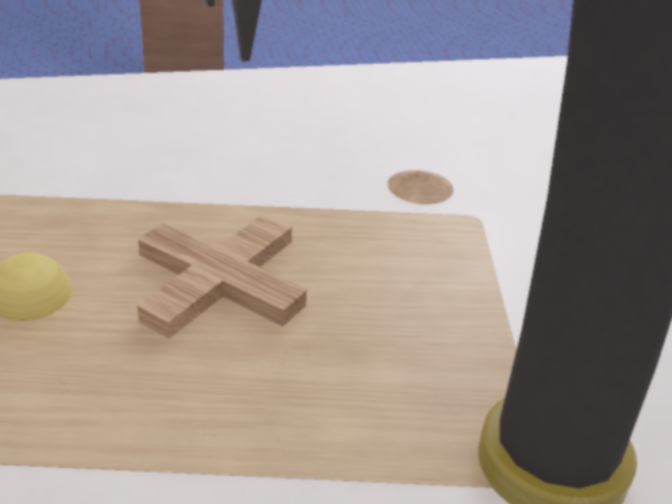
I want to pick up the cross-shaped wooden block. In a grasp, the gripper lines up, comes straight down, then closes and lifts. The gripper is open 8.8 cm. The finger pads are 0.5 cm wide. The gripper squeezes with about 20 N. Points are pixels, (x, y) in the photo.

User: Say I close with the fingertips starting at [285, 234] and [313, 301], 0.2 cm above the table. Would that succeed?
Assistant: No
